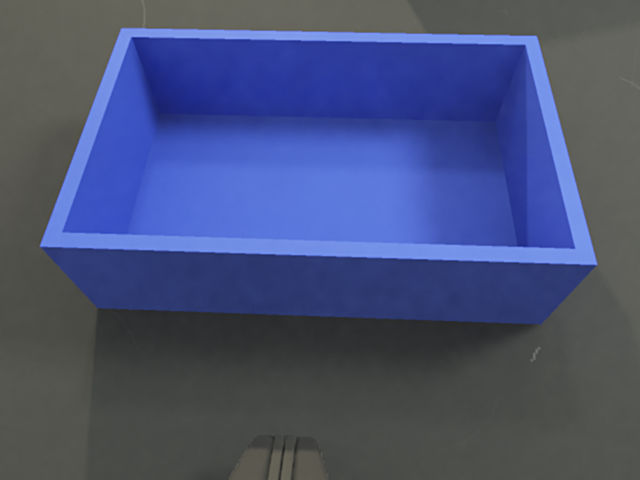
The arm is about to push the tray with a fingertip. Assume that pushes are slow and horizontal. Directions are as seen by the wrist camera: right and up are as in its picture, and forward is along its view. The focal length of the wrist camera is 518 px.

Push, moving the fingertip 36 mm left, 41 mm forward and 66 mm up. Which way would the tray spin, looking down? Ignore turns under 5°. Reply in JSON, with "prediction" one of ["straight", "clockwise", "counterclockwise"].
{"prediction": "clockwise"}
